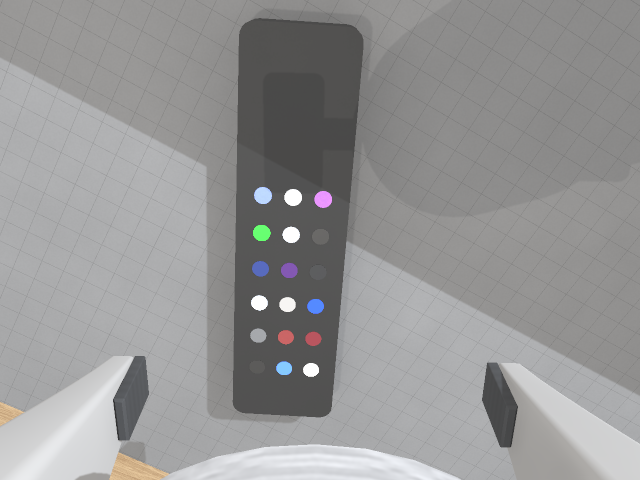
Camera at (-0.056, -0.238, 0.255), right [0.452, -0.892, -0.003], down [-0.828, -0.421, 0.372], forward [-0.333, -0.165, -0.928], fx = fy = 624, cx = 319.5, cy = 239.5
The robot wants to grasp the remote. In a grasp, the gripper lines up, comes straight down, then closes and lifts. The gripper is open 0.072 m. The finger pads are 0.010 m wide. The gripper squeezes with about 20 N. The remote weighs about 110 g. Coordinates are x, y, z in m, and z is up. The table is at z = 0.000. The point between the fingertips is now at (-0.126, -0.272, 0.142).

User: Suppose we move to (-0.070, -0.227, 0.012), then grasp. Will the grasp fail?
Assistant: Yes

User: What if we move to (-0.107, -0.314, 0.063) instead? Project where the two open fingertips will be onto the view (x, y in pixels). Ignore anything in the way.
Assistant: (349, 246) and (564, 250)

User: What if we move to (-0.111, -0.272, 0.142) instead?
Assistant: (174, 319) and (522, 326)

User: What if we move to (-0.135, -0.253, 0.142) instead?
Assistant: (51, 376) and (387, 382)

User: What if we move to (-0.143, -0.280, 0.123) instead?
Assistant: (174, 394) and (458, 399)

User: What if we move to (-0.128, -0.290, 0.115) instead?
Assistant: (236, 349) and (512, 354)

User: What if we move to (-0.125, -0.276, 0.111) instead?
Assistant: (195, 313) and (471, 318)

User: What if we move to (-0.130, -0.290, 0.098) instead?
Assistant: (244, 322) and (494, 326)
